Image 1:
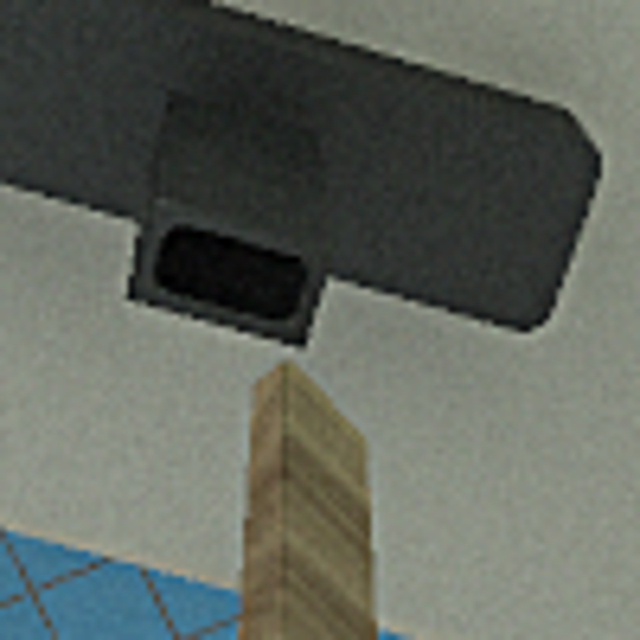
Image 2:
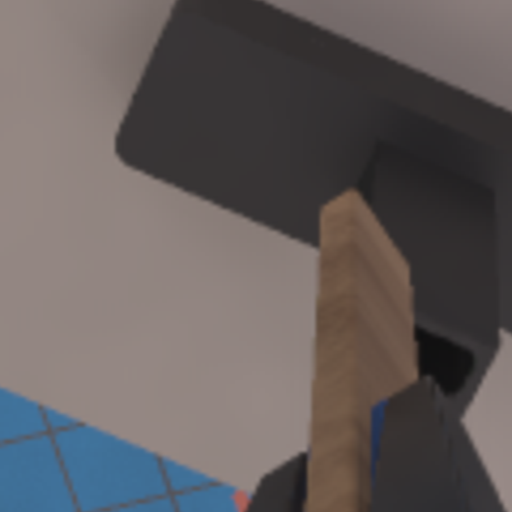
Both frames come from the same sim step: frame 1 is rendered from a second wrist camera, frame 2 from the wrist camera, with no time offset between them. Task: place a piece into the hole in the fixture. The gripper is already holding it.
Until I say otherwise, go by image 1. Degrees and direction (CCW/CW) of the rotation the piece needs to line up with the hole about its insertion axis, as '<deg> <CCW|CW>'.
32 CCW

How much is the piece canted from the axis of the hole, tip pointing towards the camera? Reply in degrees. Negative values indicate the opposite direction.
6

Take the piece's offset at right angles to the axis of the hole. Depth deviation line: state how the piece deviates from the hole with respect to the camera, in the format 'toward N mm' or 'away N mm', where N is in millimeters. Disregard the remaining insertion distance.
away 13.3 mm

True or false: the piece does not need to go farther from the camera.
True
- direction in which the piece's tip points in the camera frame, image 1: [-0.01, -0.37, 0.93]
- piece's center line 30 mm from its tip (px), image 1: [309, 593]
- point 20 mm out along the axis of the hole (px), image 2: [408, 445]
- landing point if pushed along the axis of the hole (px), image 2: [365, 238]
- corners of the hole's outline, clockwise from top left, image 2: [371, 307], [479, 355], [455, 401], [347, 355]
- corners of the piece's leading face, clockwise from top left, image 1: [248, 387], [288, 356], [371, 444], [331, 474]
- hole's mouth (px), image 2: [413, 355]
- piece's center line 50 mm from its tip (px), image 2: [368, 422]
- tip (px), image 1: [310, 416]

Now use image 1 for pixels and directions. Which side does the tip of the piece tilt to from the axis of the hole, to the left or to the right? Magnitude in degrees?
right, 2 deg

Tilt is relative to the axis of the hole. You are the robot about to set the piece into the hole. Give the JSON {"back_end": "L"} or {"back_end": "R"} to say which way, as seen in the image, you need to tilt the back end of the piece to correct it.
{"back_end": "R"}
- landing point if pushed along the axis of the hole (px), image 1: [310, 413]
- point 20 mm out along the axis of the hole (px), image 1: [230, 349]
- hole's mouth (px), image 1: [231, 275]
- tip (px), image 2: [365, 241]

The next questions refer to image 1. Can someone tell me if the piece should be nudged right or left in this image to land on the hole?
It should be nudged left.

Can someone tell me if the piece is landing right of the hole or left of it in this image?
It's landing right of it.
